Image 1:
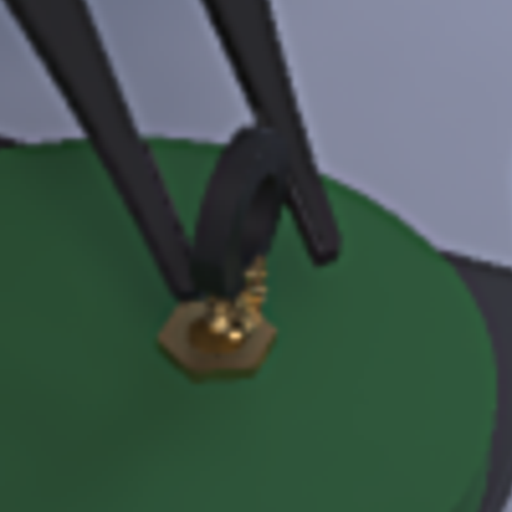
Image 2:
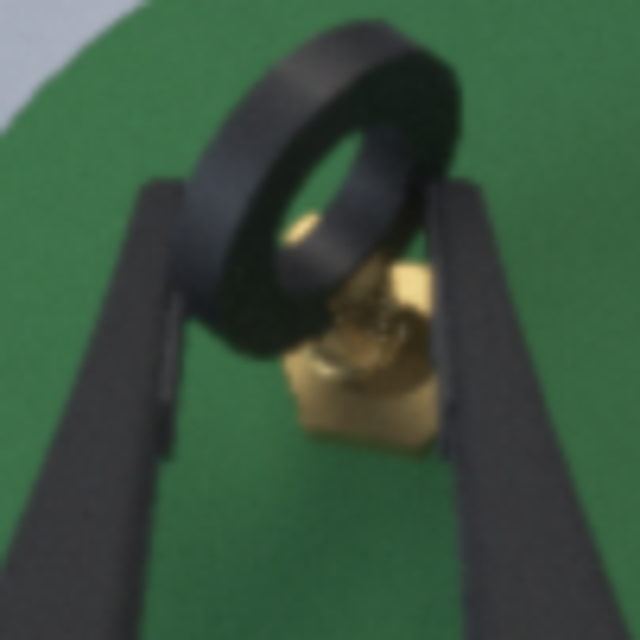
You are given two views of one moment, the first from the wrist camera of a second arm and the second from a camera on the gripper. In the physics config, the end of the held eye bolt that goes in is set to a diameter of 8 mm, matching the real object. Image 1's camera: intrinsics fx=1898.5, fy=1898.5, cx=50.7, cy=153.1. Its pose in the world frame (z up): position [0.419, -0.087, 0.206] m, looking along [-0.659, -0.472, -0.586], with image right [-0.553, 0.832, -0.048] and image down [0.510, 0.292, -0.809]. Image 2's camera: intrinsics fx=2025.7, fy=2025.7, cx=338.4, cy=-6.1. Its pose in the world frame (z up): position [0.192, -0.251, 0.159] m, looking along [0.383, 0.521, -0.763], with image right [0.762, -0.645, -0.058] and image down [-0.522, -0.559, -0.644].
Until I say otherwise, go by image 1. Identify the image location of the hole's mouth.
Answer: [216, 333]
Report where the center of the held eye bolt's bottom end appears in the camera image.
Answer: [232, 319]
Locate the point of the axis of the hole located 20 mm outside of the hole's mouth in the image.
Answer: [216, 224]
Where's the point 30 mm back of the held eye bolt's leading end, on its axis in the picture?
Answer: [247, 147]
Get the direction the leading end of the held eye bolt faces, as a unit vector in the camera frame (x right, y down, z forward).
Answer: [-0.01, 0.82, 0.57]
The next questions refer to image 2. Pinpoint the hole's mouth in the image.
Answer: [385, 348]
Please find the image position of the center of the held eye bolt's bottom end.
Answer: [351, 333]
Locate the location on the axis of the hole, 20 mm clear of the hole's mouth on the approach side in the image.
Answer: [373, 198]
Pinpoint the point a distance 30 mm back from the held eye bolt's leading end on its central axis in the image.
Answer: [298, 90]
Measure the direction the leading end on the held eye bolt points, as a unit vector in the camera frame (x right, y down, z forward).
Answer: [0.12, 0.64, 0.76]
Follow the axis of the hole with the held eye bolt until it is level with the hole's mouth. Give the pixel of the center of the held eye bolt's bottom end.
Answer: [352, 348]
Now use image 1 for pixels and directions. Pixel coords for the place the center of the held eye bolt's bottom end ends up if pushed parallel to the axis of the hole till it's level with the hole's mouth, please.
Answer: [232, 330]
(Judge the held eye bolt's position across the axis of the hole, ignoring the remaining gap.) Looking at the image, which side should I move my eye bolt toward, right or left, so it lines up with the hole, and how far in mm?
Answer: Left, 2 mm
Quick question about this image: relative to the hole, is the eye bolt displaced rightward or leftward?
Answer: It's displaced rightward.
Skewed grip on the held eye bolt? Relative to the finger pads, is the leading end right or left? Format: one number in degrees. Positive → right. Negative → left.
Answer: -7
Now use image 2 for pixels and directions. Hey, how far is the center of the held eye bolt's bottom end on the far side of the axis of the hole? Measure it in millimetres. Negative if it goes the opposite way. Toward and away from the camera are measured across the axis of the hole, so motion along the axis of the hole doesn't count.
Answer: 0
